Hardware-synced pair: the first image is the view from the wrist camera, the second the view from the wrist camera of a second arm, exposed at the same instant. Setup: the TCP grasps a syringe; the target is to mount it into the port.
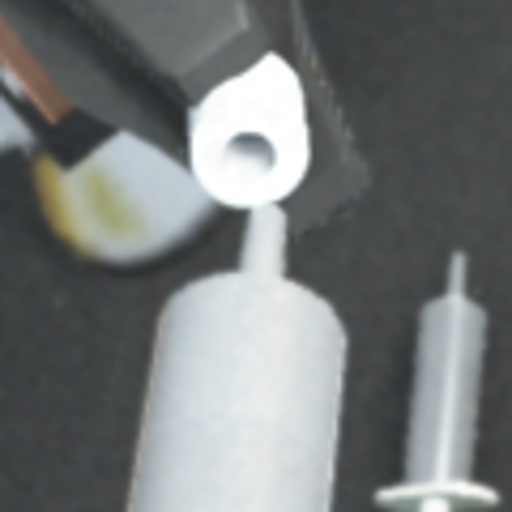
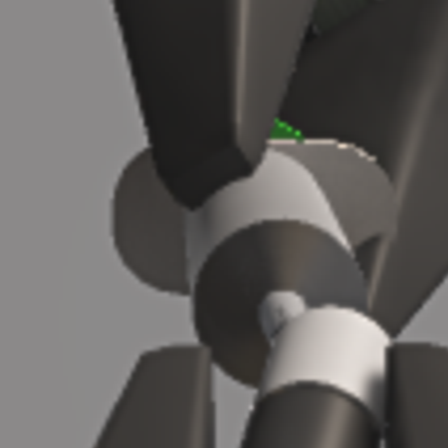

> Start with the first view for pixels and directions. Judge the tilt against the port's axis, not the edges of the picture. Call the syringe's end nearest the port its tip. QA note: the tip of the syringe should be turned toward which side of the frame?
Left
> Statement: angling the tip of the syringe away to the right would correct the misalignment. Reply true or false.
false
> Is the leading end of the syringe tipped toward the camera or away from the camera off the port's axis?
toward
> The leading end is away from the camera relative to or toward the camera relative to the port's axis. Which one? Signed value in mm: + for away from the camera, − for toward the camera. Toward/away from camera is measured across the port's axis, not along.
3.7
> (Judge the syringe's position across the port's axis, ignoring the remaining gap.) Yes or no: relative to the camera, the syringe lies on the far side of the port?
Yes
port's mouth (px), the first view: [248, 156]
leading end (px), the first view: [267, 217]
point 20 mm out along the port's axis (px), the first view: [255, 270]
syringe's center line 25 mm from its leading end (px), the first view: [236, 456]
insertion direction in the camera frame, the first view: [-0.03, -0.55, 0.84]
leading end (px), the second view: [290, 341]
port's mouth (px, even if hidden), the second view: [334, 361]
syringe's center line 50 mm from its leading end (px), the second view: [258, 229]
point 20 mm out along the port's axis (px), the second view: [365, 243]
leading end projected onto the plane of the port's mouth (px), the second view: [283, 366]
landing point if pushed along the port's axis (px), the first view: [266, 196]
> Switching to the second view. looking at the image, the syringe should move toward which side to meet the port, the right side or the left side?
the right side
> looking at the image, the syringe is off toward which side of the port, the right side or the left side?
the left side
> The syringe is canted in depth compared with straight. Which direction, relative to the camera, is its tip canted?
Toward the camera
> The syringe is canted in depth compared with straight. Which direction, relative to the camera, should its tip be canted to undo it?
Away from the camera
